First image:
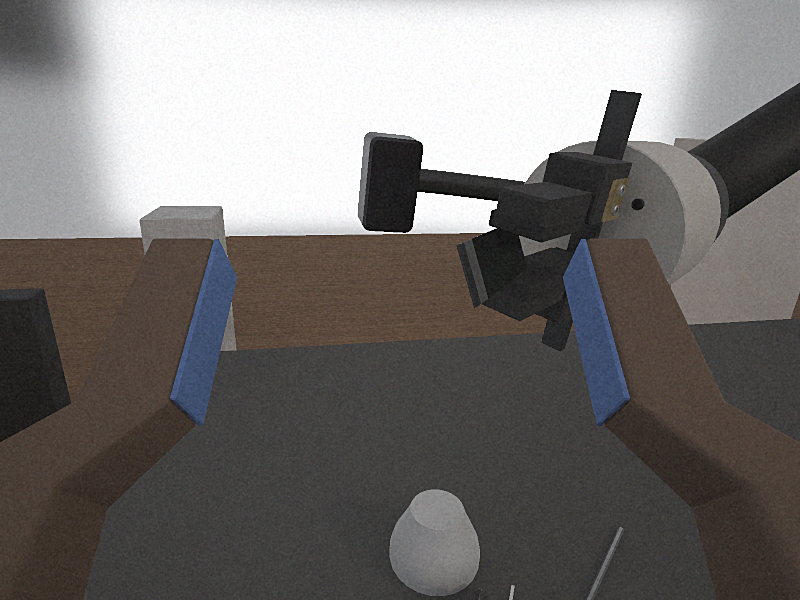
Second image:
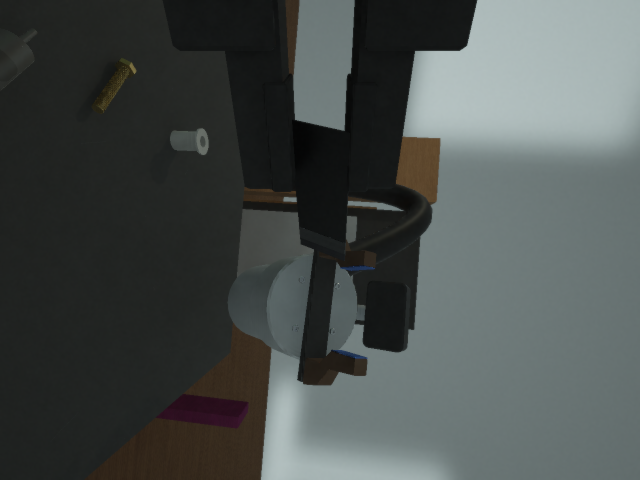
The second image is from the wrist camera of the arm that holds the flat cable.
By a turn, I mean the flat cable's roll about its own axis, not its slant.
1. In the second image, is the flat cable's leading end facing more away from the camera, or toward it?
Away
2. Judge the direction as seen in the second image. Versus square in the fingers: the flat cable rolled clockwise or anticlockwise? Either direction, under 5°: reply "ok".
Clockwise
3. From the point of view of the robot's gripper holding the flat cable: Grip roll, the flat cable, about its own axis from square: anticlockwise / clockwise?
Clockwise
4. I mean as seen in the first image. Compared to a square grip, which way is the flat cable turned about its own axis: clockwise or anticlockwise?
Anticlockwise
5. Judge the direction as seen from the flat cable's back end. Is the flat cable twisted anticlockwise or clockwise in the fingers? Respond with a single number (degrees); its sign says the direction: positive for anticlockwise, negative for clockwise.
-29
